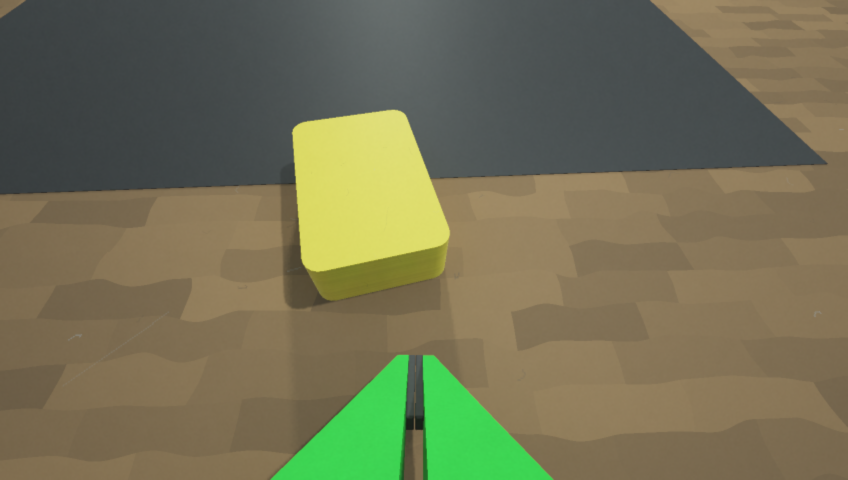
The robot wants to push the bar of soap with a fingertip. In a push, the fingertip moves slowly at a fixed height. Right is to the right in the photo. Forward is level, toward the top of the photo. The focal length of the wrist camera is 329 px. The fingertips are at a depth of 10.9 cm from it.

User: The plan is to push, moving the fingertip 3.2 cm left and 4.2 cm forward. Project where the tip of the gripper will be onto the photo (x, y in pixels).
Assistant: (336, 251)

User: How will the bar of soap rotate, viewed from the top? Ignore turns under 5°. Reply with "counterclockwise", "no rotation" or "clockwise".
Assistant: clockwise

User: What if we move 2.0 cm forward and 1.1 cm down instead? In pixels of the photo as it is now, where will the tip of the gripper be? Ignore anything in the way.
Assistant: (416, 314)

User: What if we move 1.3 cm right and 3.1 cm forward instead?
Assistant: (451, 277)
